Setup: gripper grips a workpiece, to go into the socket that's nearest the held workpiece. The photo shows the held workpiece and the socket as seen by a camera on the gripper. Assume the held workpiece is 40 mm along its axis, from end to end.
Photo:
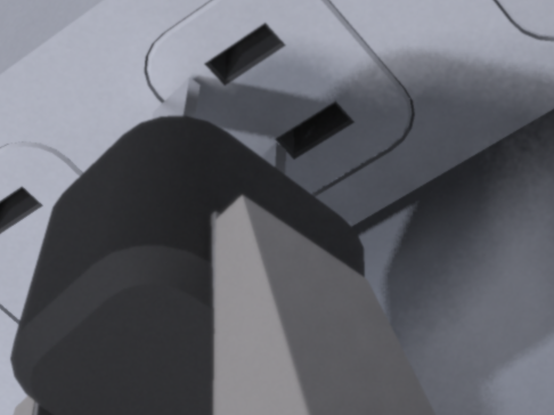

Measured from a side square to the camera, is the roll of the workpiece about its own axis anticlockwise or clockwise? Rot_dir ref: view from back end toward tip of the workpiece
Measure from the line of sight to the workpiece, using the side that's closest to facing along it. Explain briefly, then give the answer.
Across its tip, its midline runs from [171, 92] to [267, 164]
Square to the camera, that would run from [157, 121] to [283, 136]
So it's rolled about 35° clockwise
So: clockwise

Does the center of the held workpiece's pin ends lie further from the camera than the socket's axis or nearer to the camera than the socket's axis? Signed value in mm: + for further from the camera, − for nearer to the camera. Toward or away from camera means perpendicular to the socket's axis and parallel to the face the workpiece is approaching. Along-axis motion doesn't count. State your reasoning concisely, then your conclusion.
Tip at [220, 129], socket at [280, 93]
Gap along the axis ≈ 0.5 mm
Pushed straight in, it lands at [220, 126]
Its miss has a component of 32.9 px further from the camera
Scale that way ≈ 7.46 px/mm
Offset = 32.9 / 7.46 = 4.4 mm
So: 4.4

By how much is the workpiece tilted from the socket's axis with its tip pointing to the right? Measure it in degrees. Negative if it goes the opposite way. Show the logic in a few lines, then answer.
Tip at [220, 129]
30 mm back along its center line: [197, 316]
If it were straight, that would be at [214, 315]
The difference has a component of 17.8 px to the left
At about 10.84 px/mm, that's 17.8 / 10.84 = 1.6 mm
Its back end leans asin(1.6 / 30) = 3° that way, so its tip points to the right
So: 3

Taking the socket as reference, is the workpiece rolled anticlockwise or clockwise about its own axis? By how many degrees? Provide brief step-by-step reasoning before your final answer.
Across its tip, its midline runs from [171, 92] to [267, 164]
Matched to the socket, that would run from [180, 86] to [259, 170]
So it's rolled about 11° anticlockwise
So: anticlockwise, 11°
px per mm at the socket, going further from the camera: 7.6
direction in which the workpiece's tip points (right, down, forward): [0.09, -0.53, 0.84]
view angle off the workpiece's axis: 35°
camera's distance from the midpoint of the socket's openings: 14.1 cm
